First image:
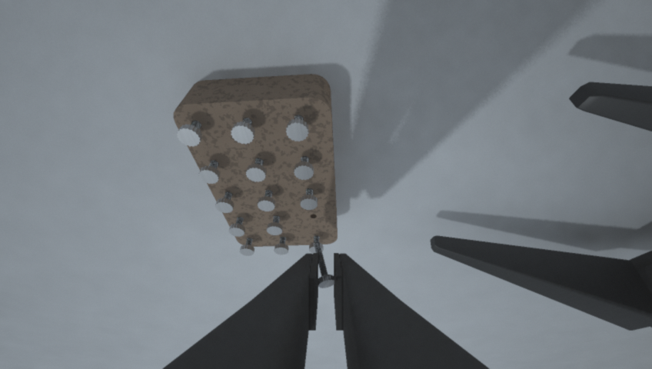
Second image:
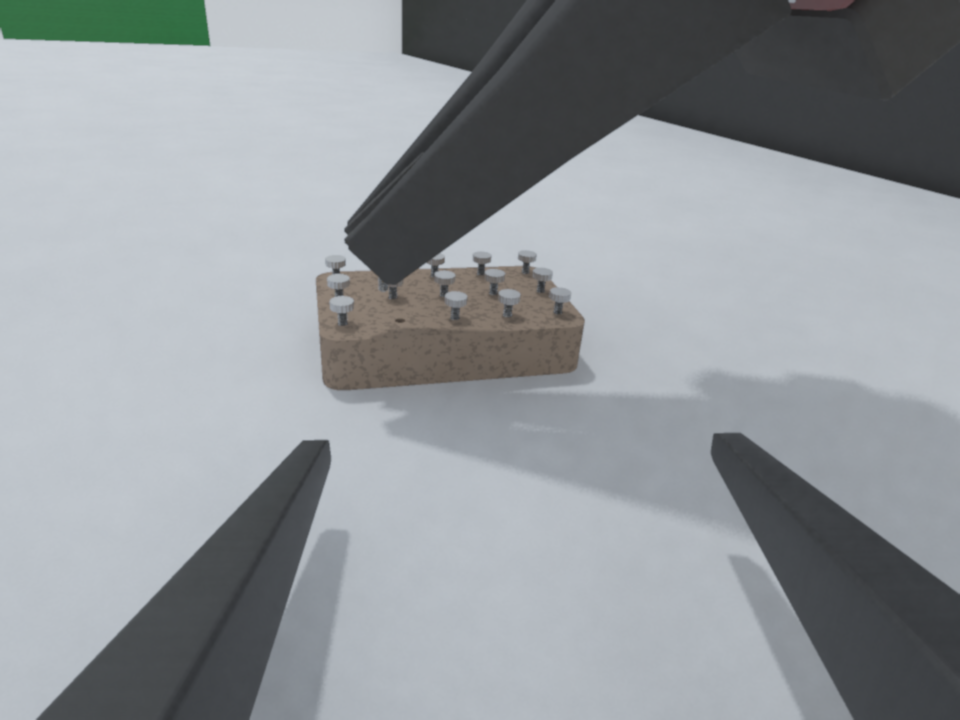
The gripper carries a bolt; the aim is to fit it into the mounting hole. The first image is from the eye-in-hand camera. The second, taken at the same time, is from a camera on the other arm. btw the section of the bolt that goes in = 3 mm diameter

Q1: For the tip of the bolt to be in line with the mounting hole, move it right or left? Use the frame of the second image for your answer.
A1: Right
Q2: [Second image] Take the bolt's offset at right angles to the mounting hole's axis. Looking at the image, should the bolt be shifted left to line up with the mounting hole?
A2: No
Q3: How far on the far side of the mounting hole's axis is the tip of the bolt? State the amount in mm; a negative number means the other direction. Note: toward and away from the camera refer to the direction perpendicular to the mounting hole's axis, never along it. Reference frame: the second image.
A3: -2.1
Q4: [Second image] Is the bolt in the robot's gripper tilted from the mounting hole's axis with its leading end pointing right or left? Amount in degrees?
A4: Hard to tell from this view: probably between 15° left and 13° right. I'd look again from closer, or from another side.
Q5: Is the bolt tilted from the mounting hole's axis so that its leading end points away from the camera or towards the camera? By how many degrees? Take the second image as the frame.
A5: Unclear from this view: somewhere between 1° away and 29° away. A closer look or another angle would help.
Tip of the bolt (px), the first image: (316, 243)
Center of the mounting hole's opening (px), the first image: (313, 216)
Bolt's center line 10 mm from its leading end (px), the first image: (321, 262)
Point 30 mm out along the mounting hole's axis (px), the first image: (310, 275)
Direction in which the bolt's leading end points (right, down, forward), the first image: [-0.23, -0.70, 0.68]
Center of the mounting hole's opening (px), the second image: (400, 320)
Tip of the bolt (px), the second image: (383, 289)
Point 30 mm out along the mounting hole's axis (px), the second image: (400, 228)
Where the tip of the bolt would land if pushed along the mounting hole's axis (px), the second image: (383, 323)
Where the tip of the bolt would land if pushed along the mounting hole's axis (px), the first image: (317, 222)
